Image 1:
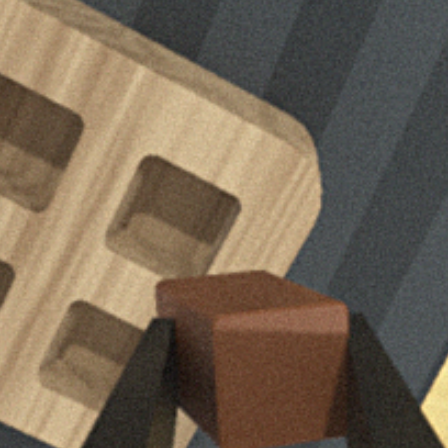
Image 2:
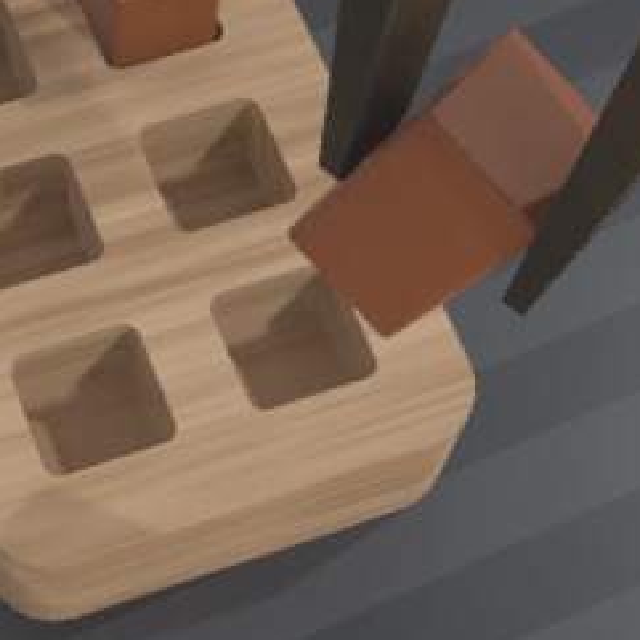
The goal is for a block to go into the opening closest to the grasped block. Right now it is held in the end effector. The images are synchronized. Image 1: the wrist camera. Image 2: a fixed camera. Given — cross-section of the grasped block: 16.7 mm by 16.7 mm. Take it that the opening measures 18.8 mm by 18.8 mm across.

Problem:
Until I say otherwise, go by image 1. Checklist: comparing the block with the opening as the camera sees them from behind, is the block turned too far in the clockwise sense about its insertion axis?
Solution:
No
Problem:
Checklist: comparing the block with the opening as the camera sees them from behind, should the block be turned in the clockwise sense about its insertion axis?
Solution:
Yes
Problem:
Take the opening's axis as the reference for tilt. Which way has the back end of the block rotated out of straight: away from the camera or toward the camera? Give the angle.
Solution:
Toward the camera, 15°
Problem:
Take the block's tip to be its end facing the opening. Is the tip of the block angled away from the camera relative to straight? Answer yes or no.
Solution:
yes
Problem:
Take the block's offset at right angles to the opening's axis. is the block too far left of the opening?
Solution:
no
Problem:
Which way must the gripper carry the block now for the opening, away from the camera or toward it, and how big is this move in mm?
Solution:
Toward the camera, 2 mm.
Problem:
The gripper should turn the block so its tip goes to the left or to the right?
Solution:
So the tip goes to the right.
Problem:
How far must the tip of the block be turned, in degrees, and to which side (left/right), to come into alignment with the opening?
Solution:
16 degrees, right
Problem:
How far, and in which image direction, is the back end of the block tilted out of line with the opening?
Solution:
16° to the right
